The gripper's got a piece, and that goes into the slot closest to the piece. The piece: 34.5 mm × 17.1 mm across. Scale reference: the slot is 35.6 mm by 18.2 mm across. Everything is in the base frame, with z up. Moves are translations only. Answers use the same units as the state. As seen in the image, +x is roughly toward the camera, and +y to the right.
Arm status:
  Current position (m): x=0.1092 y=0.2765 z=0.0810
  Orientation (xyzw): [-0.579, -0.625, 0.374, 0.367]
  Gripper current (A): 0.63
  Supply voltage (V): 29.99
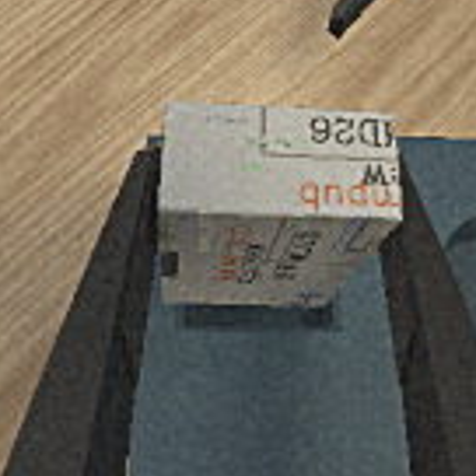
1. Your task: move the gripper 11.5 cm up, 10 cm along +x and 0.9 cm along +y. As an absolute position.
x=0.2092 y=0.2855 z=0.1960

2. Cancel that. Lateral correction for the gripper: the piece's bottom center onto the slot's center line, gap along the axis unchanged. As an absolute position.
x=0.1083 y=0.2799 z=0.0810
